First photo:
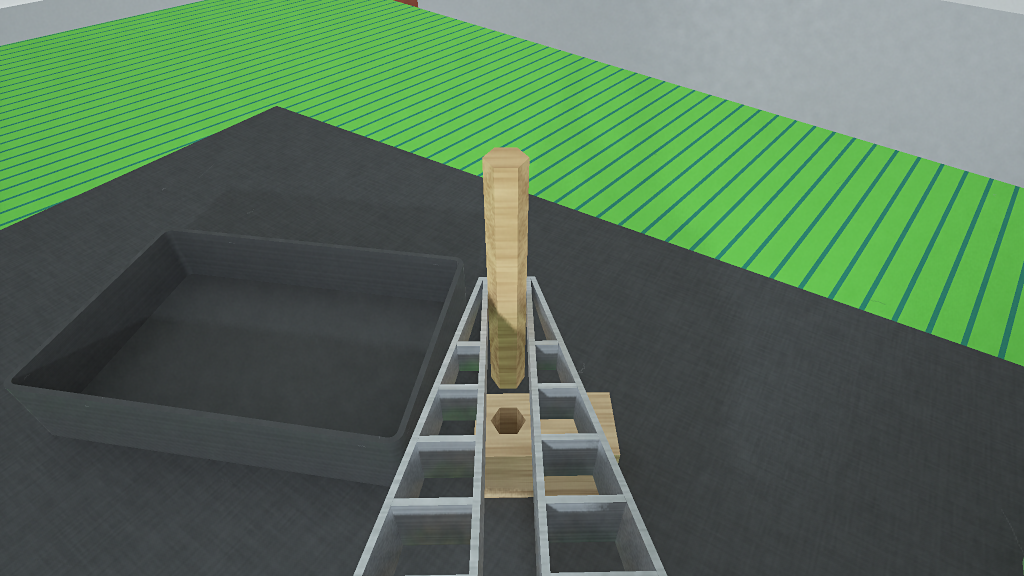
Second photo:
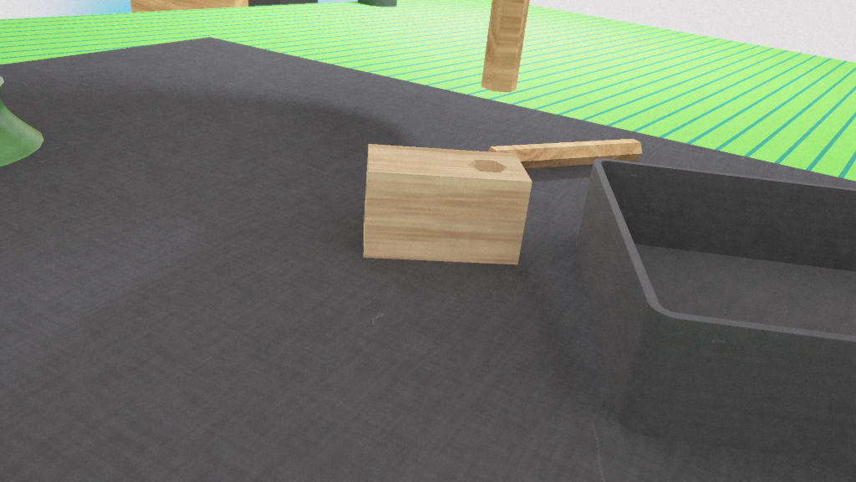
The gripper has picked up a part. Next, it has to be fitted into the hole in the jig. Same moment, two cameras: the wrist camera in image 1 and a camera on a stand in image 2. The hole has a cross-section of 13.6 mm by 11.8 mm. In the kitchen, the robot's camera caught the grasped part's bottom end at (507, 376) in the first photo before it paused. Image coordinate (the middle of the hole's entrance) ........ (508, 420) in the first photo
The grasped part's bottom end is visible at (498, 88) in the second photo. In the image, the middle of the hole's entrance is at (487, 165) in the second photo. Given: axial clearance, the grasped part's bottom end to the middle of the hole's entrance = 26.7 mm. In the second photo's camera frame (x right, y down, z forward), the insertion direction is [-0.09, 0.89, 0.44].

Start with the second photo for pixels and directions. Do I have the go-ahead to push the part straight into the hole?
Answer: Yes. It's lined up and straight, so push it straight in.
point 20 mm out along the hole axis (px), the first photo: (508, 388)
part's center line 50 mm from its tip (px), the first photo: (506, 269)
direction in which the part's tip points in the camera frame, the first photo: [-0.01, 0.75, 0.67]
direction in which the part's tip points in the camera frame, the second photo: [-0.09, 0.89, 0.44]
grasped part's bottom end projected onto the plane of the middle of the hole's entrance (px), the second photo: (487, 165)
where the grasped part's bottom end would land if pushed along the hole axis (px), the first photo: (508, 420)
